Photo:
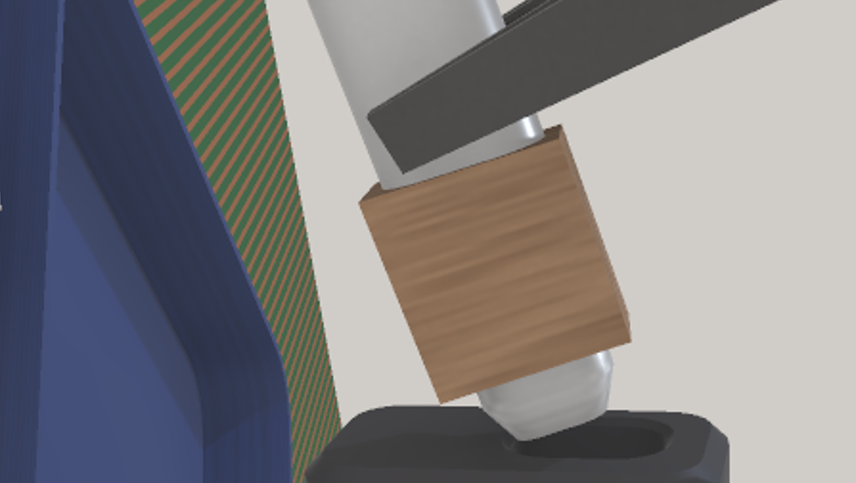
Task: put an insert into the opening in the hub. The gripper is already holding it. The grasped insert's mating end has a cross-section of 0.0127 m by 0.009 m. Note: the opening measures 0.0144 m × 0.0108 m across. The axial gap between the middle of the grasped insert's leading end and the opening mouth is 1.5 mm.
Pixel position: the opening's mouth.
(589, 436)
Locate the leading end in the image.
(562, 420)
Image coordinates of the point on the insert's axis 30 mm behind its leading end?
(443, 108)
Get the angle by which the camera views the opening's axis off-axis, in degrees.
71°
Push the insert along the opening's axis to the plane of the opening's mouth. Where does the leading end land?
(563, 436)
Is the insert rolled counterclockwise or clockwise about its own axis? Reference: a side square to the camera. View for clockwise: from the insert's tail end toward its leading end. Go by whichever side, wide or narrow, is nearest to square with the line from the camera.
Clockwise
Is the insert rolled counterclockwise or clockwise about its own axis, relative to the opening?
Counterclockwise
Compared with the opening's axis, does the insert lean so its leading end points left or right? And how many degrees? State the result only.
Right, 18°
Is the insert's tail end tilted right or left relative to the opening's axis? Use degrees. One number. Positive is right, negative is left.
-18
